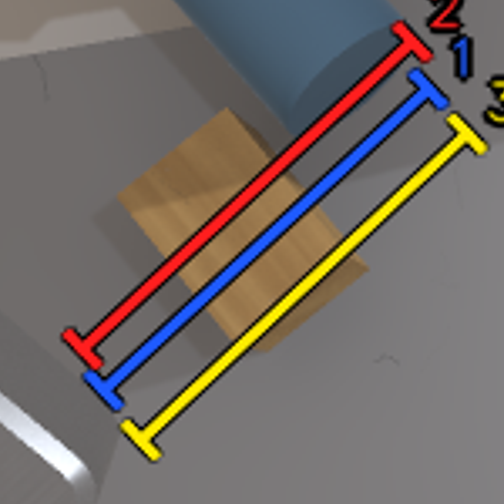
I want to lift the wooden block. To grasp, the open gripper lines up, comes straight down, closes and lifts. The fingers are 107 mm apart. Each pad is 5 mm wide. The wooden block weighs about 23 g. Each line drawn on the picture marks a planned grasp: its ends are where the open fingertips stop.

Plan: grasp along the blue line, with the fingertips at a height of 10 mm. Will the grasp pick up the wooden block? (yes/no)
yes
